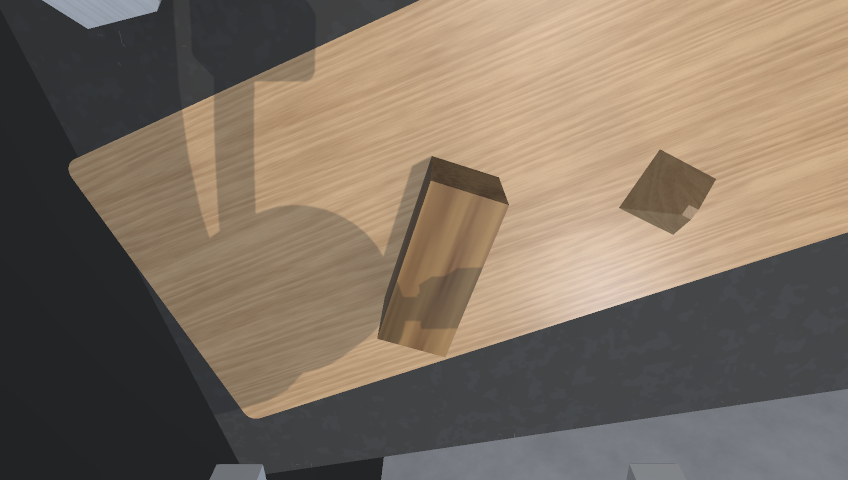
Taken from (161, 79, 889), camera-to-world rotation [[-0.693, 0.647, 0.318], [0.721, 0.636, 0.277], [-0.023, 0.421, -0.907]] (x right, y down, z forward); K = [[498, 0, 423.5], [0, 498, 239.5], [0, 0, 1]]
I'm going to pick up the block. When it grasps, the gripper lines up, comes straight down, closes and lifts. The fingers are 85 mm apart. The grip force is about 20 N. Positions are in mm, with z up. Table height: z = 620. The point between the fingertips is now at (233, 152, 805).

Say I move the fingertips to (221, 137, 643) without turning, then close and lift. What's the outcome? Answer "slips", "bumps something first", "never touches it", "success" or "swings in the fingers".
success

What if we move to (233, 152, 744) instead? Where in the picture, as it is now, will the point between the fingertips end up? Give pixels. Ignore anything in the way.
(441, 330)

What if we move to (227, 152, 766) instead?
(457, 359)
